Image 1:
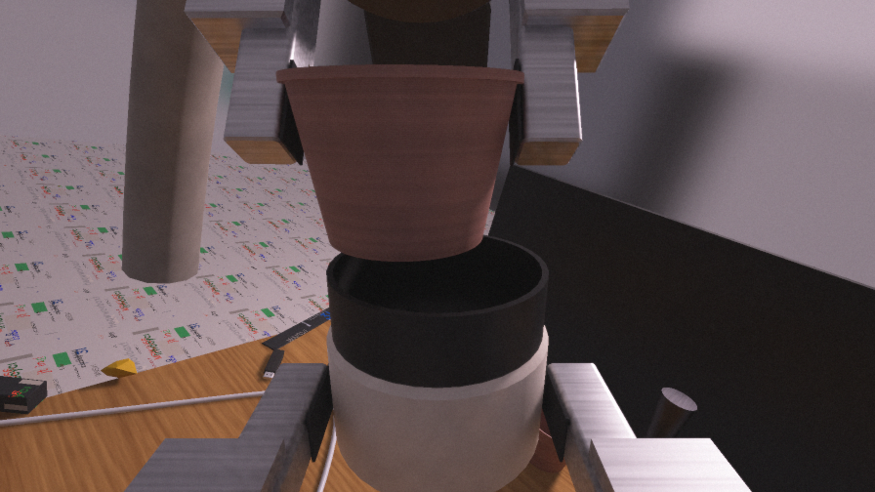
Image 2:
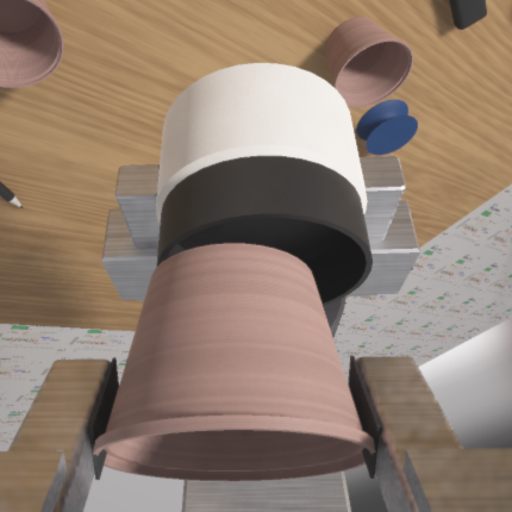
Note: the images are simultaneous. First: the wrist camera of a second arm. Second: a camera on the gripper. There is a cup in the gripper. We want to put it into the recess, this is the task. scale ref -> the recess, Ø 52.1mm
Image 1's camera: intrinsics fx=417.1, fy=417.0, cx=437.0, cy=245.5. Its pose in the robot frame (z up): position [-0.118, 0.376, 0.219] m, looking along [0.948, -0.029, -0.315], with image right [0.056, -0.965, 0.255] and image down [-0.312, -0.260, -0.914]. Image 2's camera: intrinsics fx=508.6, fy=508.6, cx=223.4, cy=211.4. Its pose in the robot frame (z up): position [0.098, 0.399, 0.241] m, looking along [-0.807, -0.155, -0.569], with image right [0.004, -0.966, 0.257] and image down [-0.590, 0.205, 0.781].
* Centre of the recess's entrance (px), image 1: (437, 263)
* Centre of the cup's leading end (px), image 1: (406, 234)
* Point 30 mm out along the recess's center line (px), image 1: (437, 143)
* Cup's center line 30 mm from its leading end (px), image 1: (403, 114)
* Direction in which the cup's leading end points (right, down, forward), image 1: [0.00, 0.95, 0.32]
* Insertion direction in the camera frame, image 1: [0.00, 0.94, 0.34]
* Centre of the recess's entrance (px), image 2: (263, 273)
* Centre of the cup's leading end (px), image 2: (231, 286)
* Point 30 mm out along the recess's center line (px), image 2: (269, 392)
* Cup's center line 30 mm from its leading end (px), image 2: (233, 414)
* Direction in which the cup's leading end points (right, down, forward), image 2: [0.00, -0.81, 0.58]
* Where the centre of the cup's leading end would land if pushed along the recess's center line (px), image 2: (231, 264)
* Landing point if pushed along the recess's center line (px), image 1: (407, 255)

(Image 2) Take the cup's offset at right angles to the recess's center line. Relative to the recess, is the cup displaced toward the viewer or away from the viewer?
Toward the viewer

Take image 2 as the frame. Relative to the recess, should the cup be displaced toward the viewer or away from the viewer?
Away from the viewer
